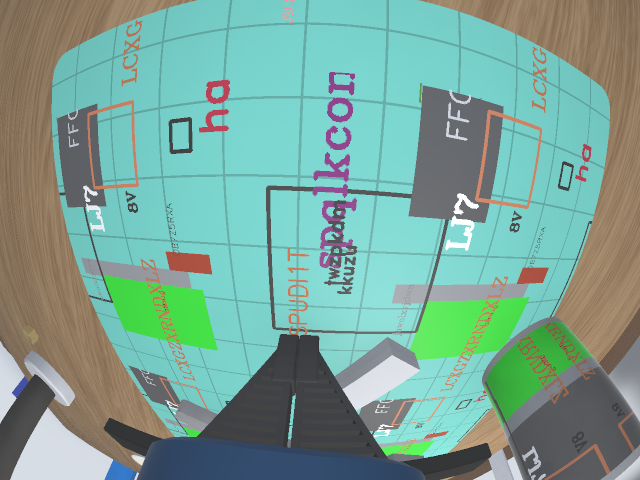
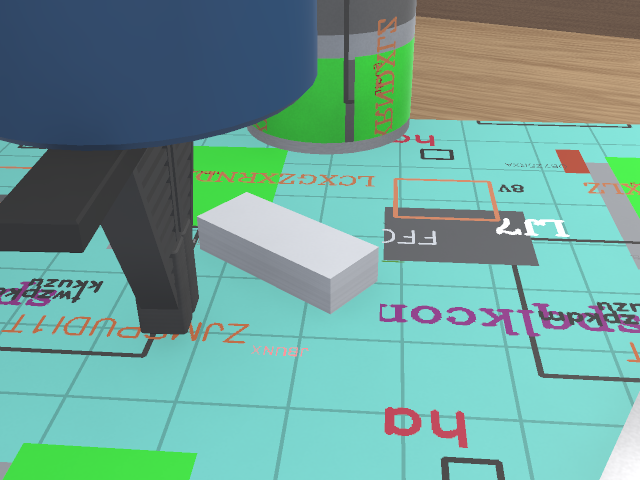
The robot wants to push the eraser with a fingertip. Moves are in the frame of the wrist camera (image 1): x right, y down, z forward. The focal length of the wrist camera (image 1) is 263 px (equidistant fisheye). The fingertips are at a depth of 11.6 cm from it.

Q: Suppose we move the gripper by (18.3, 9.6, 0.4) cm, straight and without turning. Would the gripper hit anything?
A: Yes

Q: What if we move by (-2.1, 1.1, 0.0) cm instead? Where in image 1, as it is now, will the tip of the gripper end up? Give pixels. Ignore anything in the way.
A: (257, 362)
